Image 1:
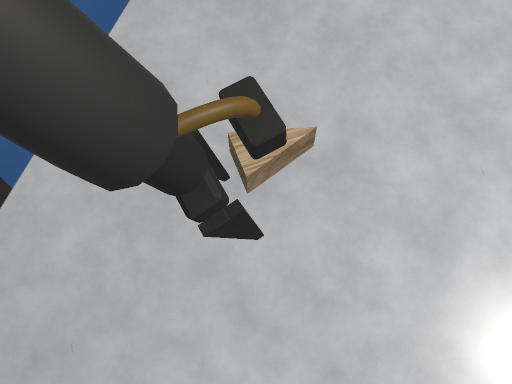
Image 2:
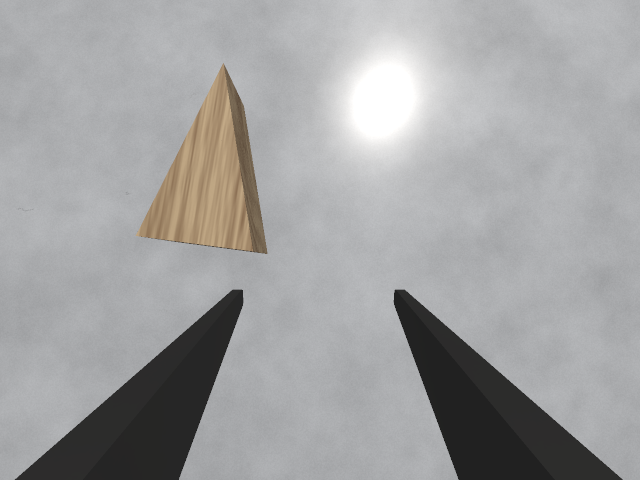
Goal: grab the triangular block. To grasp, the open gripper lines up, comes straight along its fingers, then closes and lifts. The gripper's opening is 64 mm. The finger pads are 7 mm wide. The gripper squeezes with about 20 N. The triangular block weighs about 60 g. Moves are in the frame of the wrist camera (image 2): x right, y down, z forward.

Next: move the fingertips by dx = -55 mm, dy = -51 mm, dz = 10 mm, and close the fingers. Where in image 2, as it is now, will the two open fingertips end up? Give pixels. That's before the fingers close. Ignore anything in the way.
[126, 179] and [267, 179]

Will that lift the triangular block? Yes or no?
No

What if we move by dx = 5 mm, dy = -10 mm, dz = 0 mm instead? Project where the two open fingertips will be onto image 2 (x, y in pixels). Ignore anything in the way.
[254, 272] and [405, 271]

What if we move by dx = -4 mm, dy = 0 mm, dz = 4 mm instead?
[235, 294] and [382, 294]

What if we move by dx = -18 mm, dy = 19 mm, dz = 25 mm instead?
[218, 324] and [346, 324]

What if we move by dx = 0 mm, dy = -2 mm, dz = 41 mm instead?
[261, 279] and [376, 279]

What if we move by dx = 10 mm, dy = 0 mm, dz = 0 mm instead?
[266, 296] and [416, 295]

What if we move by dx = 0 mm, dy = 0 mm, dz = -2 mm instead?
[242, 296] and [395, 296]

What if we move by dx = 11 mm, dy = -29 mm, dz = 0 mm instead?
[269, 228] and [419, 228]

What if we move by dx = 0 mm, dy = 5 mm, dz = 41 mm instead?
[261, 292] and [376, 292]
